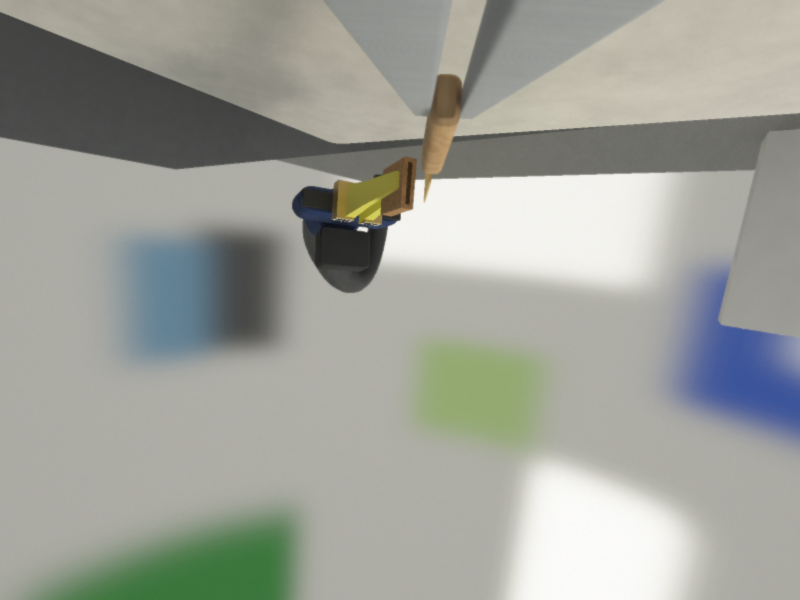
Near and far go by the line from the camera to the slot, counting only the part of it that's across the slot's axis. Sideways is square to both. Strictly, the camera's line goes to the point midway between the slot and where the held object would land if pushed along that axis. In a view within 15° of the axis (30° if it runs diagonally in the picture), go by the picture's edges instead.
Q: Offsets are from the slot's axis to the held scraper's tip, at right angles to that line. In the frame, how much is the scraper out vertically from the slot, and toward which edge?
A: 6.0 mm, toward the bottom edge
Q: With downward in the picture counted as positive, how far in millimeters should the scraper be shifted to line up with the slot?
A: -6.0 mm
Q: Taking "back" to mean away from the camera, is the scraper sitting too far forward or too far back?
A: too far back
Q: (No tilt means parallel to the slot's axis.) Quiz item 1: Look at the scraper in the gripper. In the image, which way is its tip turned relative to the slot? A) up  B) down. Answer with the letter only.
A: B
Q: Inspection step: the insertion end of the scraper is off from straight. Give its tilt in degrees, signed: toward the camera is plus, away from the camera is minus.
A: -22°
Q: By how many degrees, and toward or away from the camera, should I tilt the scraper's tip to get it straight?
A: 22 degrees, toward the camera.
